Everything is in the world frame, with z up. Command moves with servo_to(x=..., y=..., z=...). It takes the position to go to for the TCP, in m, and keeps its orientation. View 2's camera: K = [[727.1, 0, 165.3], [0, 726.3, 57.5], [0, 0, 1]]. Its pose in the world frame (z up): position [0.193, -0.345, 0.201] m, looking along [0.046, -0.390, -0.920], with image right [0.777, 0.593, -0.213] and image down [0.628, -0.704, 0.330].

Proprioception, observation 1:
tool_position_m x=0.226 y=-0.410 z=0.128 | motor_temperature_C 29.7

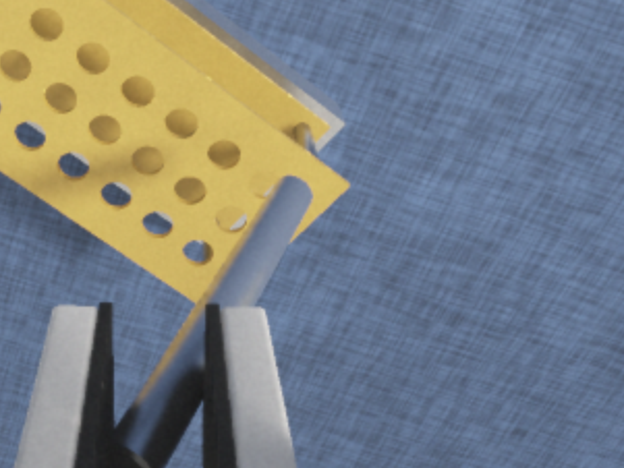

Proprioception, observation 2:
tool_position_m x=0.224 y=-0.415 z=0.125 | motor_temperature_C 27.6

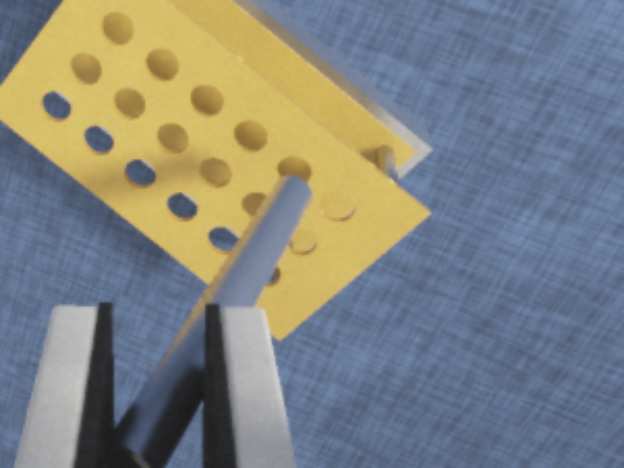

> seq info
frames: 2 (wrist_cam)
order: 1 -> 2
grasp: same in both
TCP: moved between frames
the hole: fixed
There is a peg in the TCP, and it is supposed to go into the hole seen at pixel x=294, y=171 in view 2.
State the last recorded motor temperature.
27.6 C
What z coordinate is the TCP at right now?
0.125 m
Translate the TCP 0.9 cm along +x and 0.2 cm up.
servo_to(x=0.233, y=-0.415, z=0.127)
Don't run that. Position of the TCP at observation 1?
x=0.226 y=-0.410 z=0.128
